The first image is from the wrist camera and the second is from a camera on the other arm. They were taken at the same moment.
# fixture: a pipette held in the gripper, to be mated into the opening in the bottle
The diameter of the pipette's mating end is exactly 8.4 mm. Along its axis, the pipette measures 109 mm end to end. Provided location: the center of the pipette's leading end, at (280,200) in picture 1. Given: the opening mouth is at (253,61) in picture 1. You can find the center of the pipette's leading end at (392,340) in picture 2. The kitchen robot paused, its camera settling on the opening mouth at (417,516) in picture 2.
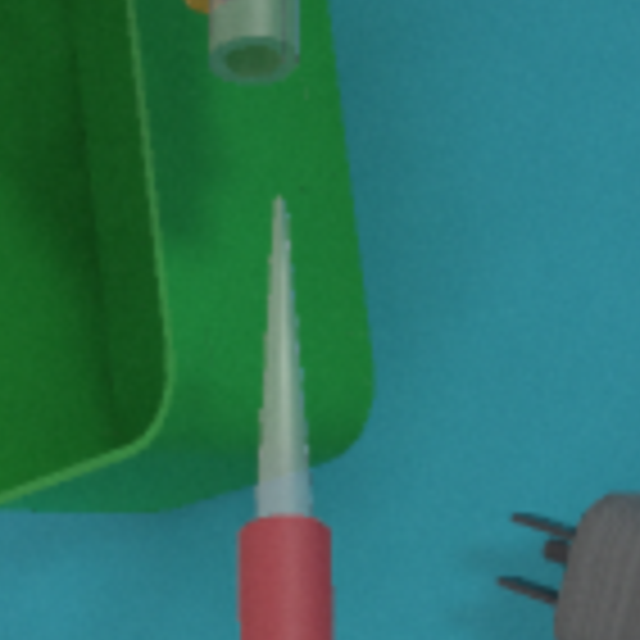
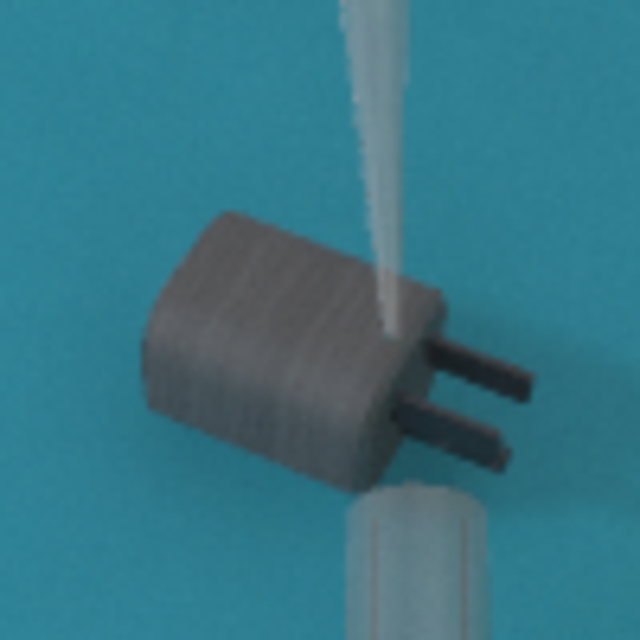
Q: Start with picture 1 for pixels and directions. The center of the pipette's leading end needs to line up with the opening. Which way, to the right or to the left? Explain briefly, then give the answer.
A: Tip at (280,200), opening at (253,61)
Gap along the axis ≈ 22.5 mm
Pushed straight in, it lands at (279,60)
Its miss has a component of 25.9 px to the right
Scale that way ≈ 6.59 px/mm
Offset = 25.9 / 6.59 = 3.9 mm
Answer: left
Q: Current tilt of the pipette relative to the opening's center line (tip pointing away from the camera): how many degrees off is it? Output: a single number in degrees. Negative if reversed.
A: 4
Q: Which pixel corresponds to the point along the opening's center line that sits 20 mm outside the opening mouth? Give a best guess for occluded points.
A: (253,184)
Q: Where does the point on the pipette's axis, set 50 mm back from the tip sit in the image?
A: (284,520)
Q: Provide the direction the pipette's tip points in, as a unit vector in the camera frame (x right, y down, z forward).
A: [0.01, -0.97, 0.23]
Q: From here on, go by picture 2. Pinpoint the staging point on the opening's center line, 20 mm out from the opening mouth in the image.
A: (418,346)
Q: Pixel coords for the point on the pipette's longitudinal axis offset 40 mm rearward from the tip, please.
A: (375,39)
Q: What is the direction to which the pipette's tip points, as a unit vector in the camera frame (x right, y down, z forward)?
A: [0.02, 0.88, -0.47]
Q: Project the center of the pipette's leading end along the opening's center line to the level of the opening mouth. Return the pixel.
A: (390,529)
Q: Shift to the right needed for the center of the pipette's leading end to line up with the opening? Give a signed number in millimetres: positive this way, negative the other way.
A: 2.7
